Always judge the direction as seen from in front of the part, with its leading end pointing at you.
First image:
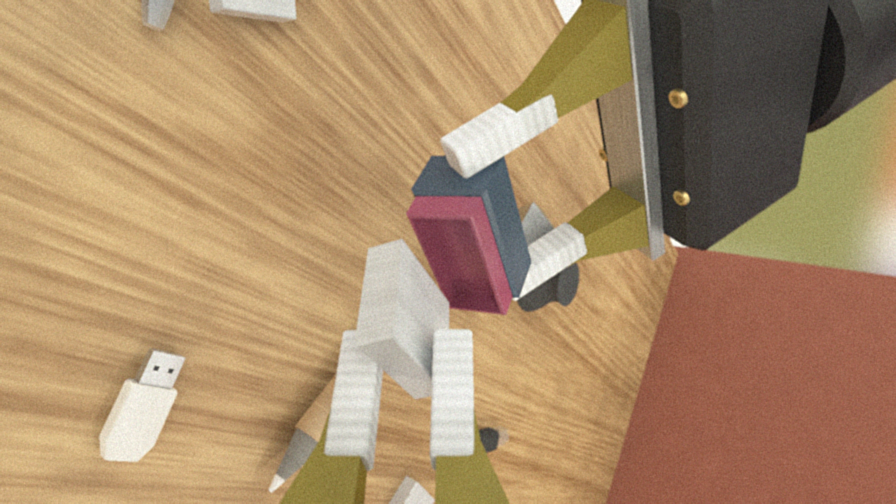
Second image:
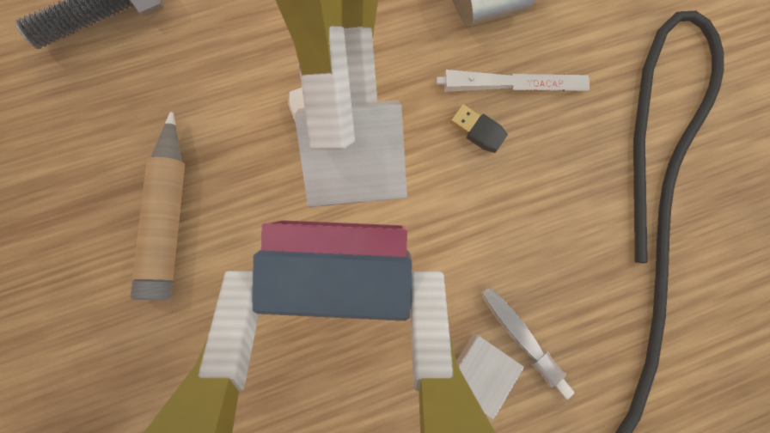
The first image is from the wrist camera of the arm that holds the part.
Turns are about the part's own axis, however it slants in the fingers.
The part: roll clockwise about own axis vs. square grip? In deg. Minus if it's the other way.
21
